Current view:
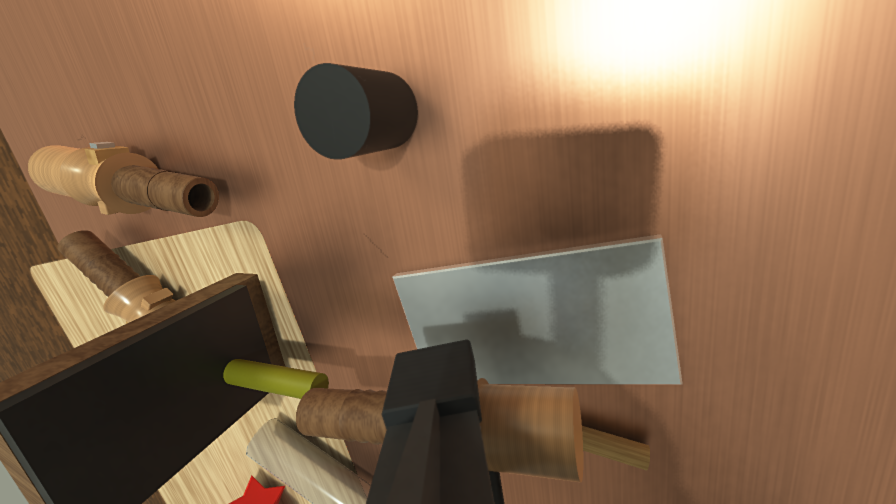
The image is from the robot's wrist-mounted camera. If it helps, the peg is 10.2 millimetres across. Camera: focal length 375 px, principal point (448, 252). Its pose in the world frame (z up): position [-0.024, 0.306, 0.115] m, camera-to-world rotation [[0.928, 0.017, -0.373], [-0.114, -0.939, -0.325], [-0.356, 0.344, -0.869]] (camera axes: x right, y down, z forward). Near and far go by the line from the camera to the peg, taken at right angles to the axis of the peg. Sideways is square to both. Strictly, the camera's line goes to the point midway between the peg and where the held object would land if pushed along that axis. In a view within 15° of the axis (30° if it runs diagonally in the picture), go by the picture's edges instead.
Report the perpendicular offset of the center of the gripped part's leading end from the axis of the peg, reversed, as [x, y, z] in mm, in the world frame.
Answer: [0.0, 4.5, -7.0]
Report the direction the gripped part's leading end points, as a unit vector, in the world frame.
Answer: [-0.99, -0.11, 0.03]
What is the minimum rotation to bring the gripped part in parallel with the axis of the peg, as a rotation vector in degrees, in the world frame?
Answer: [0, -2, -7]
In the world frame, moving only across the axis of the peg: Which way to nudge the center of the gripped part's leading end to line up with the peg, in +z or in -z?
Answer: -z
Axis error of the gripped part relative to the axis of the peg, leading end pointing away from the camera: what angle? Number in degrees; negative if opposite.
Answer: 4
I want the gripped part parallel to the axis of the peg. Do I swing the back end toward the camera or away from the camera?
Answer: Away
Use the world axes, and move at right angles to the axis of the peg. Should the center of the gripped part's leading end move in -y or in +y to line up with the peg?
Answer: +y
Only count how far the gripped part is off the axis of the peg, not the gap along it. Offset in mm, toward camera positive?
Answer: 1.5 mm
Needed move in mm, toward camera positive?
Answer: -1.5 mm
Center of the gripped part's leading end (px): (311, 411)
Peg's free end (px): (319, 387)
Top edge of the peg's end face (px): (324, 373)
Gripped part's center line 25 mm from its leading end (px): (370, 415)
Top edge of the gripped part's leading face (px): (317, 388)
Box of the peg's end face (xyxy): [309, 373, 328, 402]
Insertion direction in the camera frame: [-0.93, -0.02, 0.37]
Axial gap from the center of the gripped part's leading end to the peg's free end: 1.0 mm
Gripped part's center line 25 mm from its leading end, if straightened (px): (371, 424)
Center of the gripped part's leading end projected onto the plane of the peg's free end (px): (309, 410)
